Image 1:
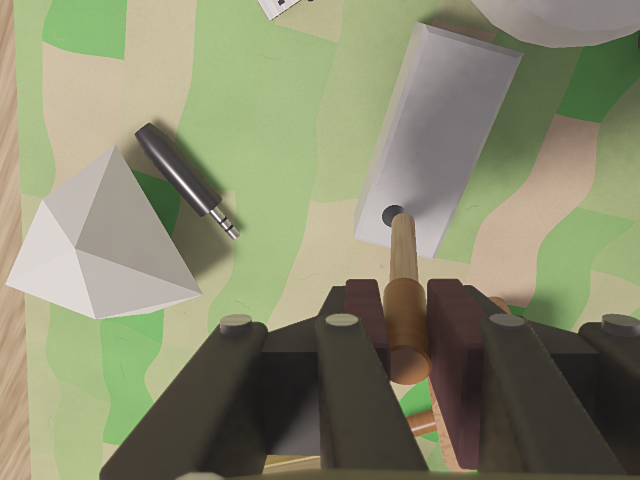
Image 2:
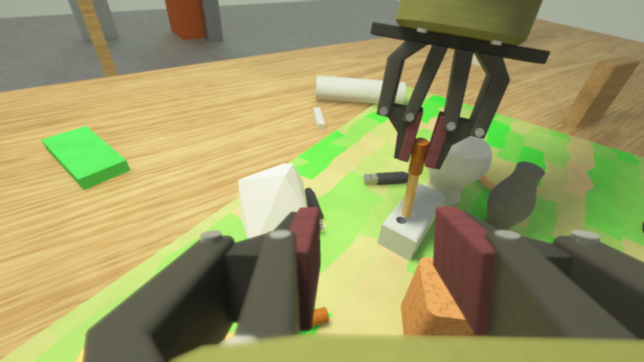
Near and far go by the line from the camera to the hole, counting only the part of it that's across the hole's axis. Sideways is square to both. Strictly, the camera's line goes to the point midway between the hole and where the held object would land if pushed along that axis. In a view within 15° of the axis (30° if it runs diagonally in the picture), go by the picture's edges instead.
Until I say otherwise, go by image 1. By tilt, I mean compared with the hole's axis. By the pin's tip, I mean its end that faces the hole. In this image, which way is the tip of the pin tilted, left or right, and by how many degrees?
Right, 4 degrees
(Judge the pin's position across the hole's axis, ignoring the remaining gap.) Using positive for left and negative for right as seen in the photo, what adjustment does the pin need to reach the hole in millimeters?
+2.1 mm
